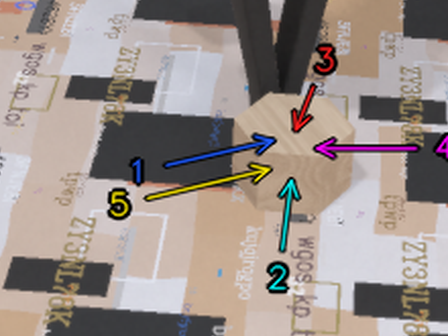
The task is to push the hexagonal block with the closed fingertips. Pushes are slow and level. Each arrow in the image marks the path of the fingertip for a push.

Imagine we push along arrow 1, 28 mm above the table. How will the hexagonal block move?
It slides along with almost no turn.
